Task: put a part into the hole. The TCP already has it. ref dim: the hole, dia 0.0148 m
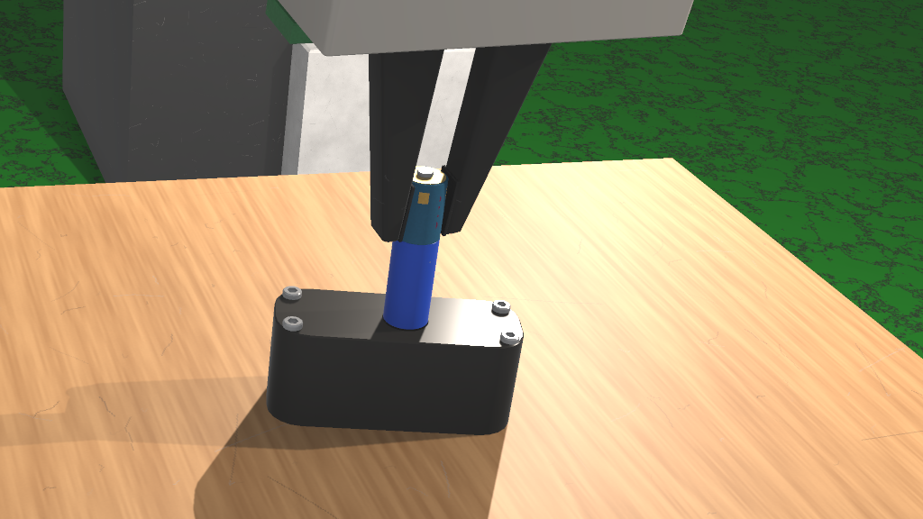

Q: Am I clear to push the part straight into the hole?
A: Yes. It's lined up and straight, so slide it straight in.
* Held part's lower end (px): (405, 318)
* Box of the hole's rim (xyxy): [382, 307, 428, 331]
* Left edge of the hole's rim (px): (382, 316)
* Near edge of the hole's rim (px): (403, 330)
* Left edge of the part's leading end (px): (382, 315)
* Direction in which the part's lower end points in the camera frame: [-0.14, 0.88, 0.45]
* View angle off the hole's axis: 61°

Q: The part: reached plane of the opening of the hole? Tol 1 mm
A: Yes
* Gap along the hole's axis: 0 mm
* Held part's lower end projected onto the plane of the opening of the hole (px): (405, 319)
